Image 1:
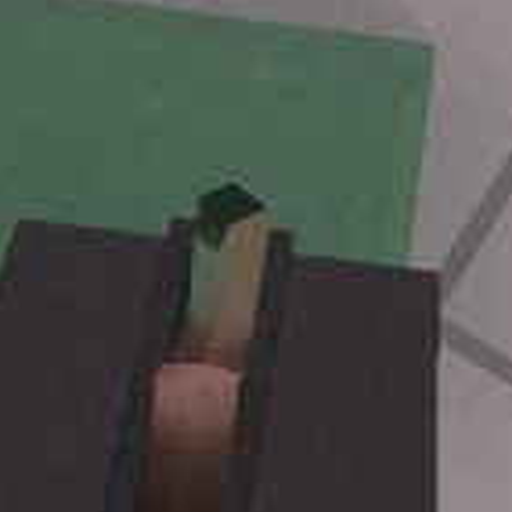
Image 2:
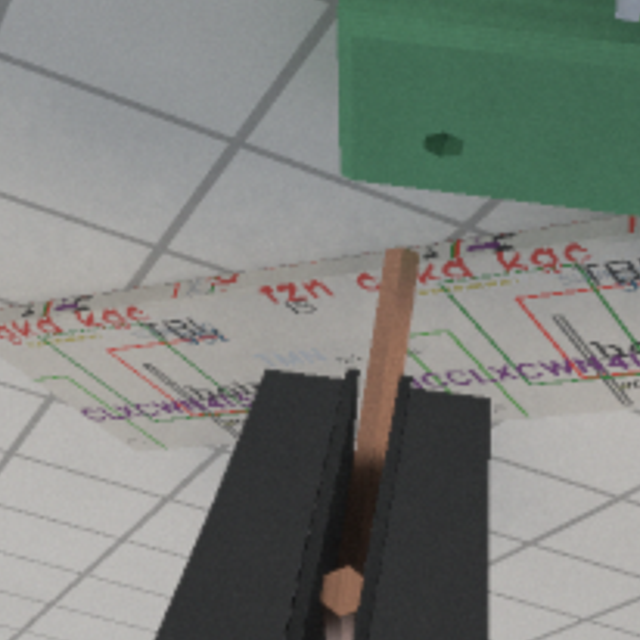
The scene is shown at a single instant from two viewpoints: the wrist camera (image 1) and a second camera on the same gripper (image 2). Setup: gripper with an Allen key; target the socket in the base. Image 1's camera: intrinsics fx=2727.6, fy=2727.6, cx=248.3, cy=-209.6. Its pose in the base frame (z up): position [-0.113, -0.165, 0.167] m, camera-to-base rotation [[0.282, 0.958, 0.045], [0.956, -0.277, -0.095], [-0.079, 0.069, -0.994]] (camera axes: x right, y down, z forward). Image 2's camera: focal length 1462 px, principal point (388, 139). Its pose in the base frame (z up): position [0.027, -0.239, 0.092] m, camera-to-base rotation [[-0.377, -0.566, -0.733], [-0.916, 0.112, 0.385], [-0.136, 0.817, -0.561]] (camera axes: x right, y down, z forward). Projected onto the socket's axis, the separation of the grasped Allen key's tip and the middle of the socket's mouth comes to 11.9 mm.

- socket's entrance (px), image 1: (229, 220)
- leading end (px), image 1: (258, 245)
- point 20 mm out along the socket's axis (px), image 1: (195, 308)
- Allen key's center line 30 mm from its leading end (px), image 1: (206, 386)
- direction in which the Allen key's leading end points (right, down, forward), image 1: [0.08, -0.04, 1.00]
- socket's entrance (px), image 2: (443, 145)
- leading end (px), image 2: (402, 254)
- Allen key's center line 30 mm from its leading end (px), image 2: (357, 566)
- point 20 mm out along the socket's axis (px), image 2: (418, 324)
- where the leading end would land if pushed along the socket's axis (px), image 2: (418, 151)
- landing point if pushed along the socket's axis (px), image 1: (273, 197)

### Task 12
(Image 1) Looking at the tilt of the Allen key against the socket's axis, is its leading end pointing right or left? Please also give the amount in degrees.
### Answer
0°

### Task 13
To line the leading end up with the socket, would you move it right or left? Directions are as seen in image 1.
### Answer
left

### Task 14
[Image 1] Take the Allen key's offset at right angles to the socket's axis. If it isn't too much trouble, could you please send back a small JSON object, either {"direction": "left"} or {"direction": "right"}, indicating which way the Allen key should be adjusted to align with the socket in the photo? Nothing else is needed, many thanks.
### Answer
{"direction": "left"}

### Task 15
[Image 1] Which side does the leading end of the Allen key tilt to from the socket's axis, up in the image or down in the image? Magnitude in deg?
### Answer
down, 2°

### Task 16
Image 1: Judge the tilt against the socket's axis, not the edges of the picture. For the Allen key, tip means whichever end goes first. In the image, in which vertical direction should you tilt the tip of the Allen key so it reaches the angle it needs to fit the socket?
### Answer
Up

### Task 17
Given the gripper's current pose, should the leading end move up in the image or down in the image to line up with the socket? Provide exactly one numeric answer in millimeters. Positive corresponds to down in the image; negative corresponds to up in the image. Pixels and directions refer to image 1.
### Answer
1.4

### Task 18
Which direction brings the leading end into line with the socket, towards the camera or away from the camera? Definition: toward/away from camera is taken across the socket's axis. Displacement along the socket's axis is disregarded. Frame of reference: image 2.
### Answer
towards
